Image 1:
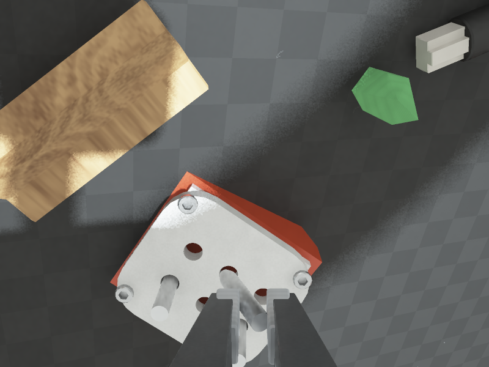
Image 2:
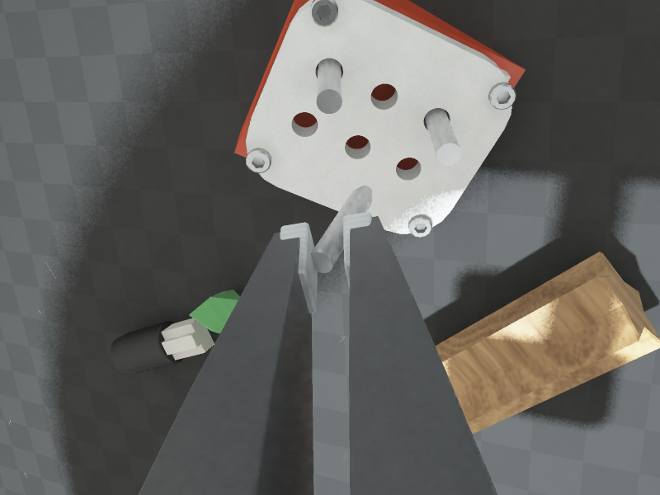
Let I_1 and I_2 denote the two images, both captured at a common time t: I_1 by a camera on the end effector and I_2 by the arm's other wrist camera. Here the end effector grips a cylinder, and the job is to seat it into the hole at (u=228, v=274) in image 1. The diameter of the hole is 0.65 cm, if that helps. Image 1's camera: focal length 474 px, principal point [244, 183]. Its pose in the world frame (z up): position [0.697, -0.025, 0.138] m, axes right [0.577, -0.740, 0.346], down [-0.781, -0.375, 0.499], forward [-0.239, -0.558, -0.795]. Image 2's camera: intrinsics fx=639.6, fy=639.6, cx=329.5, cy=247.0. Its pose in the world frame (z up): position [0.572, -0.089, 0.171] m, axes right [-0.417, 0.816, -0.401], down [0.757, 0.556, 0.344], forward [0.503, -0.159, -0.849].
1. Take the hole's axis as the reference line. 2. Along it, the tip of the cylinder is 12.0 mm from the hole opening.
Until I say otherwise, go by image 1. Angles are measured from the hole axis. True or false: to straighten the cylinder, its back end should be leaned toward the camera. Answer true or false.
false

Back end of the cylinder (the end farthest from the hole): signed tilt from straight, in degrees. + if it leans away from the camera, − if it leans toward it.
-3°

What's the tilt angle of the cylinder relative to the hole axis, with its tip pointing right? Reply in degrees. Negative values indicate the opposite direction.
-22

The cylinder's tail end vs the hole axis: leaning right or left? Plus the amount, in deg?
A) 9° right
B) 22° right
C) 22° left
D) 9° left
B

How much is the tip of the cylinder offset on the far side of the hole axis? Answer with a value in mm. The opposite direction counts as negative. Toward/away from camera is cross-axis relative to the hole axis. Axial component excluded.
-6.1

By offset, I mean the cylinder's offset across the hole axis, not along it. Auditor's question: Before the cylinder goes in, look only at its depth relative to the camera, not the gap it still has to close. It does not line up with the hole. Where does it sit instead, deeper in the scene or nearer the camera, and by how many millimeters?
Nearer the camera, 6.1 mm

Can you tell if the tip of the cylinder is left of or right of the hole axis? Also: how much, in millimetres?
Left, 1.2 mm

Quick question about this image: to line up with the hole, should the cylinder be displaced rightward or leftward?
It should be displaced rightward.

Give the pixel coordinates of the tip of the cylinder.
[224, 274]

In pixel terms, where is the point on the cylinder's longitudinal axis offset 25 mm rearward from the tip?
[255, 314]

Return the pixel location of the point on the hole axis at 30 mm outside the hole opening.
[223, 324]

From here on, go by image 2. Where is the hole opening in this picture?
[357, 147]

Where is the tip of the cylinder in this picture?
[365, 191]

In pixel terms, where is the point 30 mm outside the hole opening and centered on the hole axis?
[362, 207]

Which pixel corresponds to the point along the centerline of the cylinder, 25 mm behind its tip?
[327, 251]

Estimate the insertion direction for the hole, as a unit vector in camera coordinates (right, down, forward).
[0.00, -0.55, 0.83]

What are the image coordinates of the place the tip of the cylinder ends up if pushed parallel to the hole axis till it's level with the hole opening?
[363, 168]

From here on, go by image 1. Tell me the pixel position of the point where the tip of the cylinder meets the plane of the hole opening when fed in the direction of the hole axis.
[226, 257]
